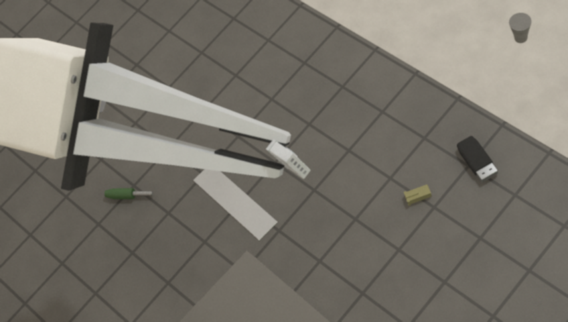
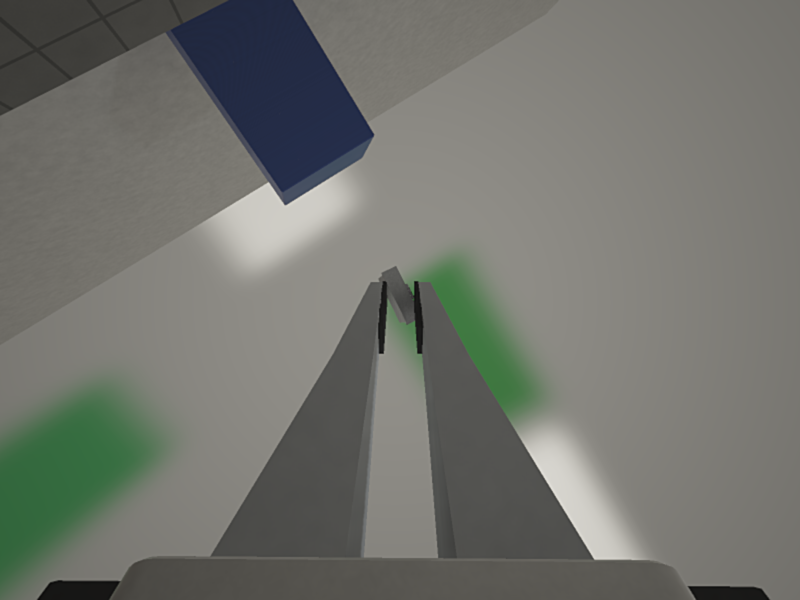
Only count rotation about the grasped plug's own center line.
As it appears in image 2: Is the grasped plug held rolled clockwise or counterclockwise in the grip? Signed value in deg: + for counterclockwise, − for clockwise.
26.7
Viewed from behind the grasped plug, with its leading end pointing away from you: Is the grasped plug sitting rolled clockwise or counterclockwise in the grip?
Counterclockwise
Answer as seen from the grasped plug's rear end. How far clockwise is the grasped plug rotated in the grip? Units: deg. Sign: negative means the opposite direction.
-26.7
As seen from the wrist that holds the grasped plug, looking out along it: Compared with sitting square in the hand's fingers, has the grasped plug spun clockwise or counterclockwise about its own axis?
Counterclockwise
